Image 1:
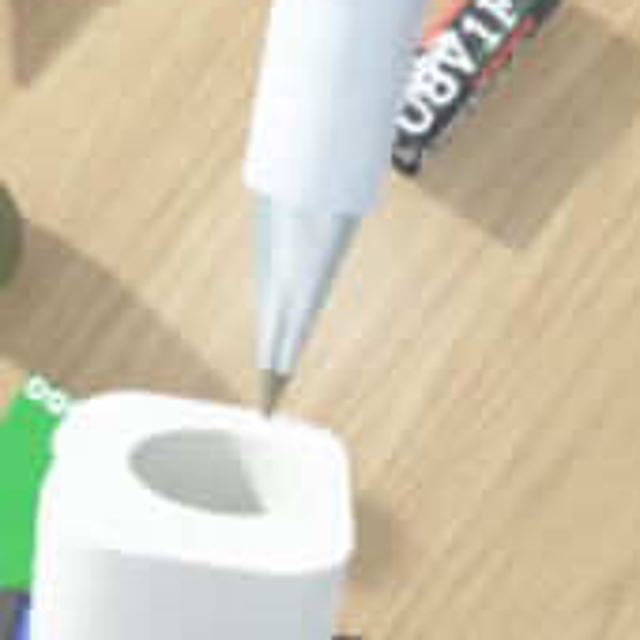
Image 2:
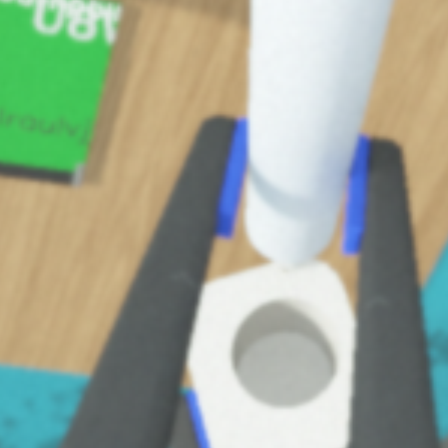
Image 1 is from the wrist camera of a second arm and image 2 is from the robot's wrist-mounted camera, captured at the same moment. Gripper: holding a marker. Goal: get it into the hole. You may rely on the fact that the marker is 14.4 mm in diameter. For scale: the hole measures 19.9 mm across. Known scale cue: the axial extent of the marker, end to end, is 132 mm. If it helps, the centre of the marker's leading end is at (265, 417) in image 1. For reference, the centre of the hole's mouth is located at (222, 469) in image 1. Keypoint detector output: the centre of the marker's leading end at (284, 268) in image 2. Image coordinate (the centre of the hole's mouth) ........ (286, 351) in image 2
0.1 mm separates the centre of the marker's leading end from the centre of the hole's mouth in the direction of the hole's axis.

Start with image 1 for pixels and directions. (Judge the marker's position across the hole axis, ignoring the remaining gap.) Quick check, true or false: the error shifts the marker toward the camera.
False
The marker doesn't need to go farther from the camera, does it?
No, it doesn't.
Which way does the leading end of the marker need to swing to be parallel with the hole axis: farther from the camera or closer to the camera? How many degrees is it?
Closer, 0.1°
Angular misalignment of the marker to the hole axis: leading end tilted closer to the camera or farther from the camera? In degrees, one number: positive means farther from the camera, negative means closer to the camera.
0.1
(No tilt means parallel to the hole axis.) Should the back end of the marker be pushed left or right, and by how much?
Left, 1.7°
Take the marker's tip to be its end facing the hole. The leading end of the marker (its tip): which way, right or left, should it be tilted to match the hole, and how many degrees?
Right, 1.7°
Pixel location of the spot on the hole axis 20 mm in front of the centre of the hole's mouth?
(251, 284)
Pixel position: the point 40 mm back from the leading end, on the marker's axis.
(341, 50)
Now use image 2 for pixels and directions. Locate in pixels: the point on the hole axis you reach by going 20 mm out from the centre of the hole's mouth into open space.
(288, 324)
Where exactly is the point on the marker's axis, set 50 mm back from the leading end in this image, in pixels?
(299, 162)
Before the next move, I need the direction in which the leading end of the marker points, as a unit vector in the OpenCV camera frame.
[-0.14, 0.45, 0.88]
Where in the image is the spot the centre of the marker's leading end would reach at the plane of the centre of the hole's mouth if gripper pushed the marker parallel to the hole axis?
(284, 268)
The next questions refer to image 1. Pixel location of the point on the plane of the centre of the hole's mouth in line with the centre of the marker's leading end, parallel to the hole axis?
(265, 418)
